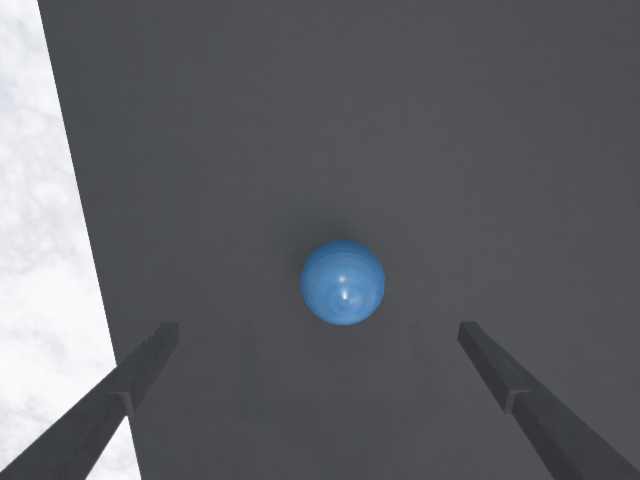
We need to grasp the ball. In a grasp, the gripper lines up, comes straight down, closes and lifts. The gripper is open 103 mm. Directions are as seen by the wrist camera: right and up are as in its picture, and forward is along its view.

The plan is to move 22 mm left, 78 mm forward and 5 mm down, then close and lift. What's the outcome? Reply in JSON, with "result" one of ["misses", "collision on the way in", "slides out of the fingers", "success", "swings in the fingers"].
{"result": "collision on the way in"}
